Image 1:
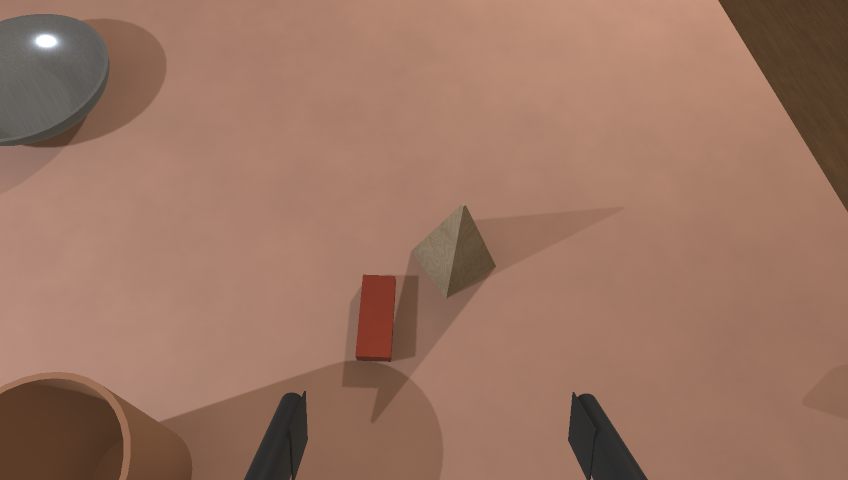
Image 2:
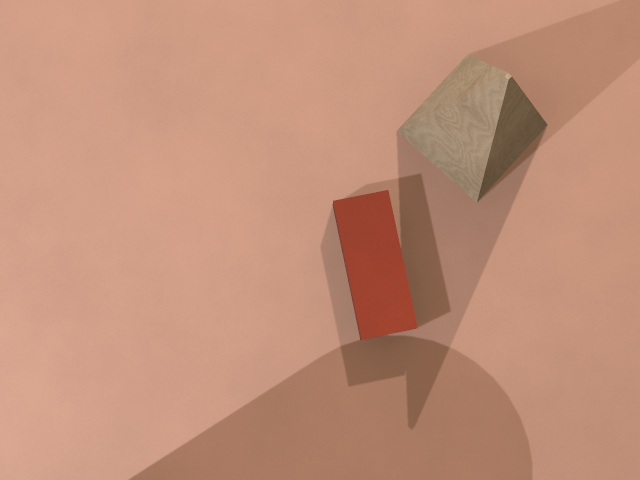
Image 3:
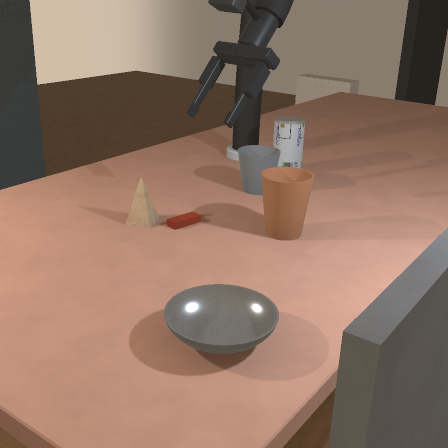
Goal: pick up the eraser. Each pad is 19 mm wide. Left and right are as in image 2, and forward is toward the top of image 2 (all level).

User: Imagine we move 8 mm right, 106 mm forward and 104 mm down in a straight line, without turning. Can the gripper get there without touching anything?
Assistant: Yes
